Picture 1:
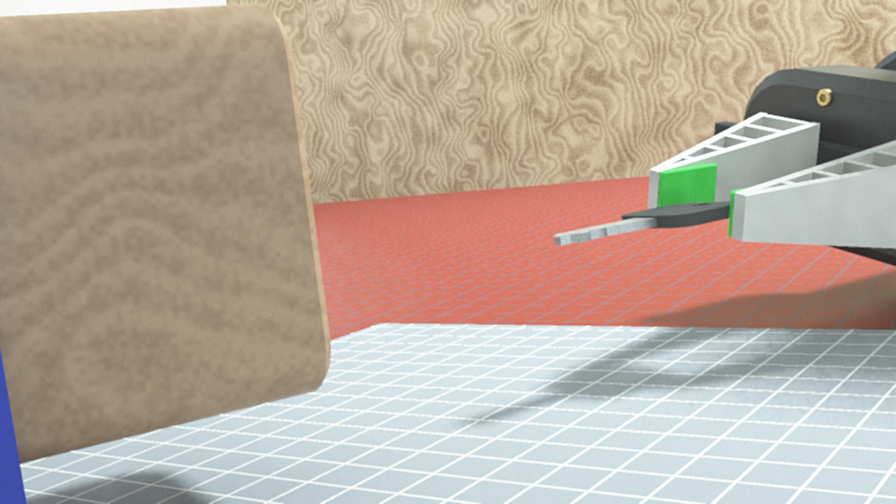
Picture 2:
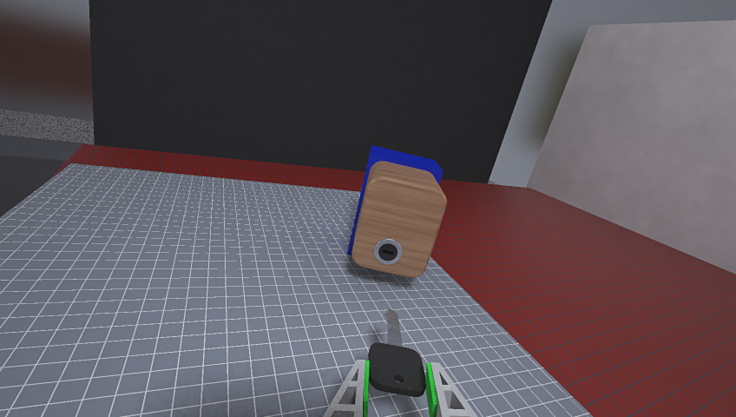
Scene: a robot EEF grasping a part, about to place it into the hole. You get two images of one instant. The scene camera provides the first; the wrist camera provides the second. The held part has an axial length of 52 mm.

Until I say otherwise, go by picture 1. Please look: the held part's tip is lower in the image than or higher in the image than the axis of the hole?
Lower
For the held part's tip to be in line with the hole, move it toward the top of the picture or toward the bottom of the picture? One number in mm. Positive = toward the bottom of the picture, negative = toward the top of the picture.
-1.3
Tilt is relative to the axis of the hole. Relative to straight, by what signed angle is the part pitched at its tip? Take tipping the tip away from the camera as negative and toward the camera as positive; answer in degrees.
+3°
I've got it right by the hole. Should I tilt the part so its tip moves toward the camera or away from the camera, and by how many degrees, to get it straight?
Tip away from the camera, 3°
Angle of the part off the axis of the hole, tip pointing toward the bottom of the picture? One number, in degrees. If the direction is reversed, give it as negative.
1
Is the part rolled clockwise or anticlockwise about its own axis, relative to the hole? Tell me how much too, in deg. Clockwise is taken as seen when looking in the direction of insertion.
1 degree clockwise
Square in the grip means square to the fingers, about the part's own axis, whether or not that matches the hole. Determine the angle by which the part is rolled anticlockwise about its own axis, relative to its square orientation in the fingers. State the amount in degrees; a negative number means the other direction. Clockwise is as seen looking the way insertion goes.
-13
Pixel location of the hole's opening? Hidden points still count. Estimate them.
(281, 287)
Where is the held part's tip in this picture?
(557, 240)
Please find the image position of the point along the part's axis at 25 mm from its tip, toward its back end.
(636, 224)
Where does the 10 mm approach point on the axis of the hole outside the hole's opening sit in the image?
(327, 278)
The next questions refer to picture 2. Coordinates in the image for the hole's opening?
(388, 252)
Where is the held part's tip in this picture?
(389, 310)
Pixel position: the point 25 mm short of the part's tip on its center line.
(393, 343)
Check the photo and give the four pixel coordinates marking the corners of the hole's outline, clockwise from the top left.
(382, 249), (394, 251), (393, 255), (381, 252)
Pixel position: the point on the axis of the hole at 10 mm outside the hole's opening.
(388, 258)
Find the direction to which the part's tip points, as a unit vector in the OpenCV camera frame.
[-0.01, -0.33, 0.94]
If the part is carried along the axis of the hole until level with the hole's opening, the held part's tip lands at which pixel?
(387, 253)
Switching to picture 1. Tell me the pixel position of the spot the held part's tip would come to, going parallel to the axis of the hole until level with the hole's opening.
(282, 294)
